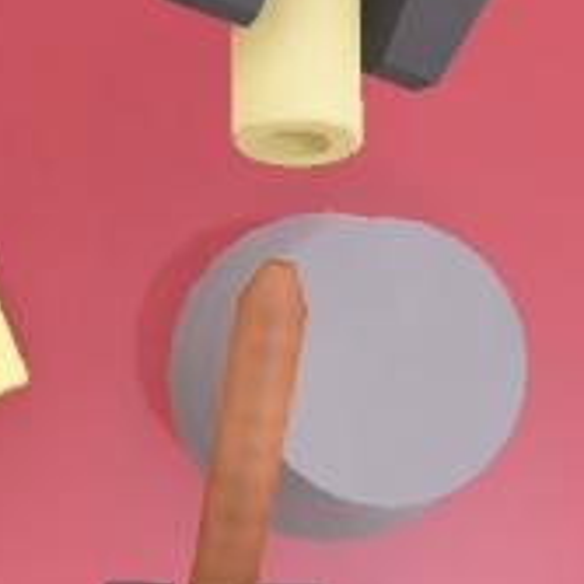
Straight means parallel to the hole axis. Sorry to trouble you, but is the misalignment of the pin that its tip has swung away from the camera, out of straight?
No
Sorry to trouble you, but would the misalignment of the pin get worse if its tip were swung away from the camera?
No
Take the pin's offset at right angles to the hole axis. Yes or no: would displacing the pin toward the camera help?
No
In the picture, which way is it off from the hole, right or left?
left
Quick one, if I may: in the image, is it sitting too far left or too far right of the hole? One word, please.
left
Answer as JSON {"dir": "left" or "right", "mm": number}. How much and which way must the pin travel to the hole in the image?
{"dir": "right", "mm": 1.6}
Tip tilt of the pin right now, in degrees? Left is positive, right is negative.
-9.4°
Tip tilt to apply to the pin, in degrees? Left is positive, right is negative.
+9.4°
